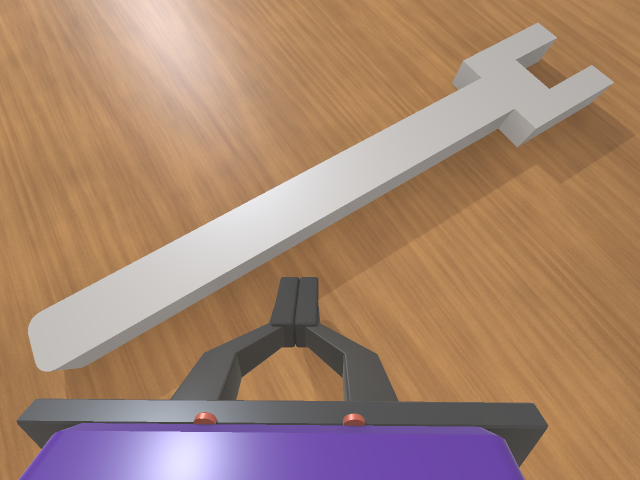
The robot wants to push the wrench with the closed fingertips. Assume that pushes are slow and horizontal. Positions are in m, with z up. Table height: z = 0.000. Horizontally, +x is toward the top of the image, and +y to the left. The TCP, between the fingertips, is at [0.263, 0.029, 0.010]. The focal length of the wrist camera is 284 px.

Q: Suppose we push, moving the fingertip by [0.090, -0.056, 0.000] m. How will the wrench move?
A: It slides along with almost no turn.

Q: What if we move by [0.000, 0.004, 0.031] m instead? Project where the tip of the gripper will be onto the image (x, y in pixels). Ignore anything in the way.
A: [280, 271]
